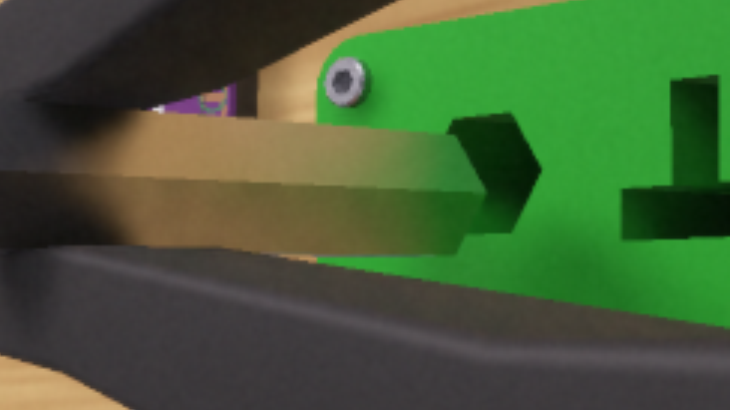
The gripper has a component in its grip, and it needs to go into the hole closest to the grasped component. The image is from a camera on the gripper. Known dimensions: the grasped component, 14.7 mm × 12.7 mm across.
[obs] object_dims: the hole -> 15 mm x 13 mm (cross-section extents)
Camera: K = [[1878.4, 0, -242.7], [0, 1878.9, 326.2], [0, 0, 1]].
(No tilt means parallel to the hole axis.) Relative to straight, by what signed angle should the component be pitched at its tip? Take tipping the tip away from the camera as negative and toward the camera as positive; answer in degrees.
+4.5°
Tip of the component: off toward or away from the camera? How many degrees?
Away, 4.5°
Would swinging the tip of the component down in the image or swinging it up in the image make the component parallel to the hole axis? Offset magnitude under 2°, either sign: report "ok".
ok
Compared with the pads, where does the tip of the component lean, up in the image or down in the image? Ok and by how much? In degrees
0.9° up
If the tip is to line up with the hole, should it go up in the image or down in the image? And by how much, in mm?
2.7 mm up
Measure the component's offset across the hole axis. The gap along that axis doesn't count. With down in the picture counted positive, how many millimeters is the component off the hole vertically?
2.7 mm
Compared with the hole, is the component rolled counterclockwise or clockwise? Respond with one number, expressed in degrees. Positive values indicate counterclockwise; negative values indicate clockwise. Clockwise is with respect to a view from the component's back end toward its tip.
0.0
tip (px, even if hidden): (430, 197)
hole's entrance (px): (481, 174)
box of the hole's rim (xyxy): [428, 112, 538, 235]
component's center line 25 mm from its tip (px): (282, 190)
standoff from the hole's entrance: 7.8 mm
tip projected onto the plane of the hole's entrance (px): (476, 199)
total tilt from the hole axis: 4.6°
